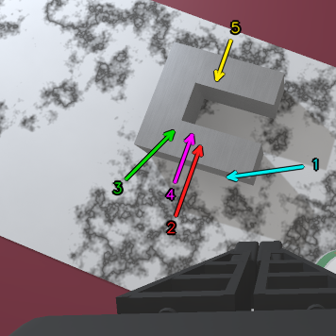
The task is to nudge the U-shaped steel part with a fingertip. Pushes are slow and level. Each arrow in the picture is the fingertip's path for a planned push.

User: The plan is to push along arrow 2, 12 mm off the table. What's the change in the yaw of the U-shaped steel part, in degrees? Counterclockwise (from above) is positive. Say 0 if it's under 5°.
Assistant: 0
